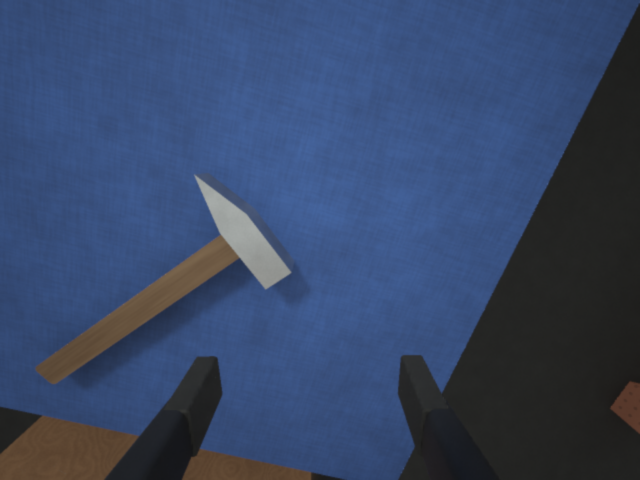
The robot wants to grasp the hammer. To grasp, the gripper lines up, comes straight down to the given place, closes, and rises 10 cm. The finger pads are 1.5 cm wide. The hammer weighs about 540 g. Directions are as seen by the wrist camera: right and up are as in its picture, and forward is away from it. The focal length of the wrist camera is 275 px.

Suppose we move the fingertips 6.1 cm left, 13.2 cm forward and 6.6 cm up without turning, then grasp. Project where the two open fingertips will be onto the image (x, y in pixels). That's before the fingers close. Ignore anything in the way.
[205, 219] and [281, 218]

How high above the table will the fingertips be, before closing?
1.2 cm

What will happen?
It's held firmly, and lifts cleanly.

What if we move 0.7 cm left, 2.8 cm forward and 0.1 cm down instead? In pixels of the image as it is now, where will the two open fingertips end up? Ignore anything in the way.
[228, 347] and [366, 346]

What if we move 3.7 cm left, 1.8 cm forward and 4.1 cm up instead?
[149, 258] and [300, 257]

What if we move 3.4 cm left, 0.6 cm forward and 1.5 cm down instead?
[138, 407] and [305, 406]
